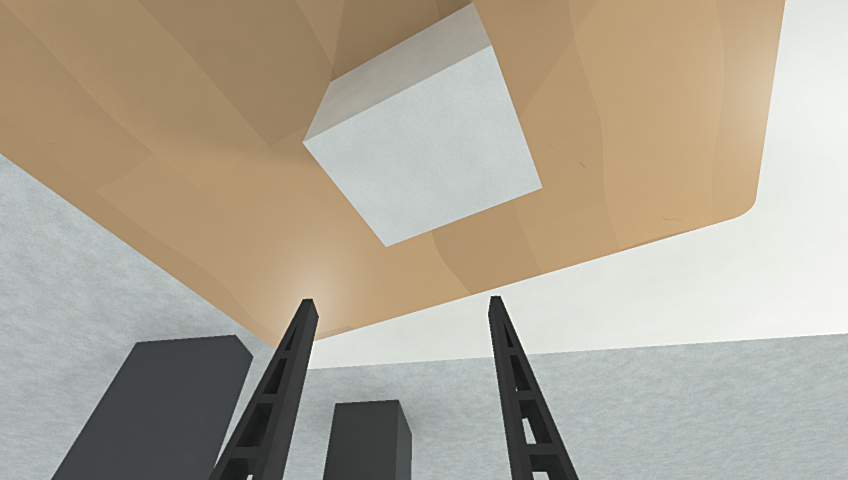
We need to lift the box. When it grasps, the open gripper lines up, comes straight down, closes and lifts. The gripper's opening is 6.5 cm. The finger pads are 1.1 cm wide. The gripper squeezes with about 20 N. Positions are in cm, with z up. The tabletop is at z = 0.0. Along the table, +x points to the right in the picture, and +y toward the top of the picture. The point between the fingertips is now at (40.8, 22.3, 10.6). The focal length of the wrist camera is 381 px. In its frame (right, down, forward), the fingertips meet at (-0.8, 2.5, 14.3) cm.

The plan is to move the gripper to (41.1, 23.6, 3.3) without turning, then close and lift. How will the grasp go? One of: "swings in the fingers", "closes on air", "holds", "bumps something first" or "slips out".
bumps something first

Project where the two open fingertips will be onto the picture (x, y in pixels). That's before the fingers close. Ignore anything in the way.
(346, 171) and (478, 169)

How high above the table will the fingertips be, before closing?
3.3 cm
